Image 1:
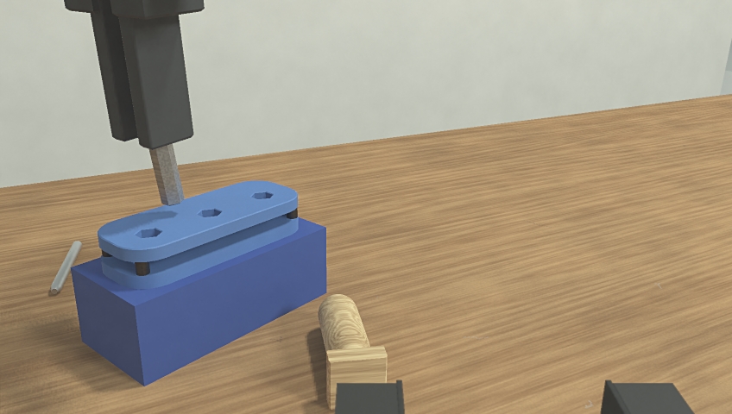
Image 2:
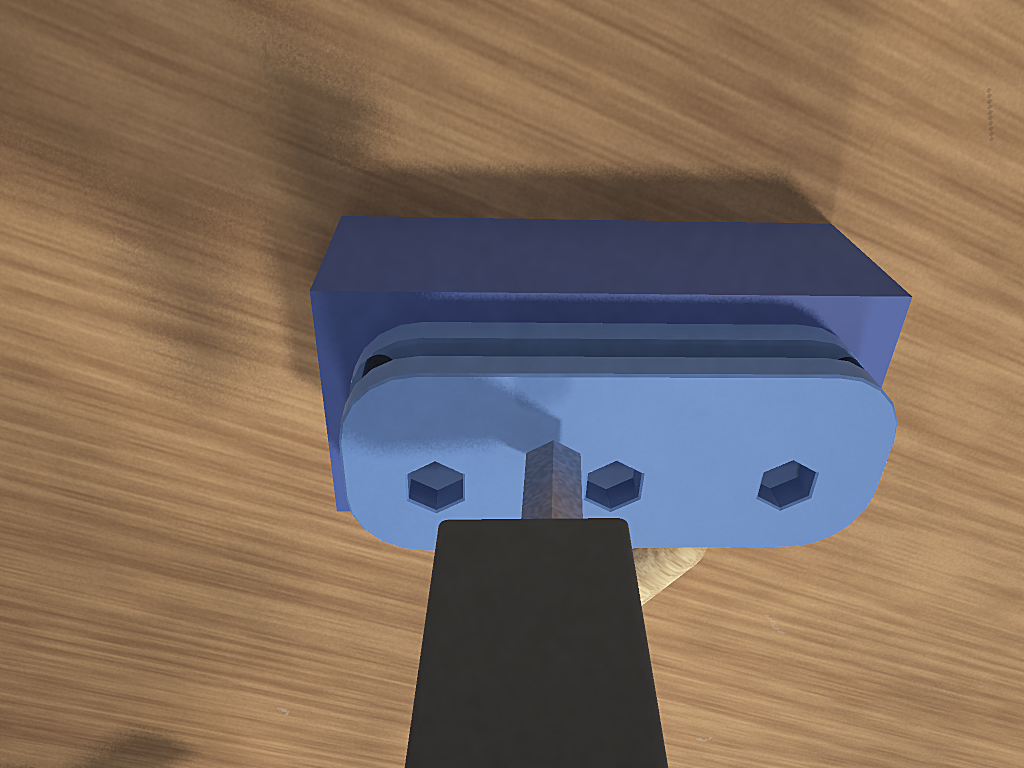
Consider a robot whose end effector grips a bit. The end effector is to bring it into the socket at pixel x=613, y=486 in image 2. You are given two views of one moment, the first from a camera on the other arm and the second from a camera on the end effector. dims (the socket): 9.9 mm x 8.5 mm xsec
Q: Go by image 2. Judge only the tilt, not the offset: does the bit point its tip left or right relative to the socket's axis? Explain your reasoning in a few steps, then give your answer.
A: Tip at [553, 464]
10 mm back along its center line: [552, 506]
If it were straight, that would be at [559, 510]
The difference has a component of 6.3 px left
At about 7.43 px/mm, that's 6.3 / 7.43 = 0.8 mm
Its tail end leans asin(0.8 / 10) = 5° that way, so its tip points right
Answer: Right
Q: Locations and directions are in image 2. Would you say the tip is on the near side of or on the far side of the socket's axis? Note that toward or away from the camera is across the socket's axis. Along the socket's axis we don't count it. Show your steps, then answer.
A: Image 2: tip at [553, 464], socket at [613, 486]
Image 1: tip at [173, 202], socket at [209, 212]
Let g be the gap along the axis, d the offset away from image 2's camera, and s the offset to the right in image 2
s ≈ -8.3 mm
In image 2 it looks -5.0 mm out along the axis: 0.66 g + 0.75 d + 0.04 s = -5.0
In image 1 it looks 5.2 mm out along the axis: 0.93 g - 0.24 d + 0.27 s = 5.2
Solving: g = 5.2 mm, d = -10.8 mm
Answer: Near side
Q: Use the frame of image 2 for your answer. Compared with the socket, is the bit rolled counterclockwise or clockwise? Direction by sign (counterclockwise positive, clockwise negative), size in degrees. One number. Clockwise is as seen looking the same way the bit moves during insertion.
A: +3
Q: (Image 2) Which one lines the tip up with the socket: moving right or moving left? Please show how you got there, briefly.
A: Tip at [553, 464], socket at [613, 486]
Gap along the axis ≈ 5.2 mm
Pushed straight in, it lands at [550, 442]
Its miss has a component of 54.0 px left
Scale that way ≈ 6.46 px/mm
Offset = 54.0 / 6.46 = 8.4 mm
Answer: Right
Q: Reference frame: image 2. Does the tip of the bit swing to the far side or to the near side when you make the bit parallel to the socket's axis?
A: Near side
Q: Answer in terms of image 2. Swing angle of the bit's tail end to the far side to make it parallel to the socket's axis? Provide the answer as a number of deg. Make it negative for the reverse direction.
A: +5
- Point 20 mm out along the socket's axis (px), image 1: [205, 165]
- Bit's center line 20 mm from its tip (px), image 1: [162, 154]
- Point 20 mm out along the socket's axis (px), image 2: [636, 581]
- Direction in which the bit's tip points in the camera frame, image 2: [0.05, -0.48, 0.88]
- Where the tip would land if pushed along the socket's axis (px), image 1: [174, 214]
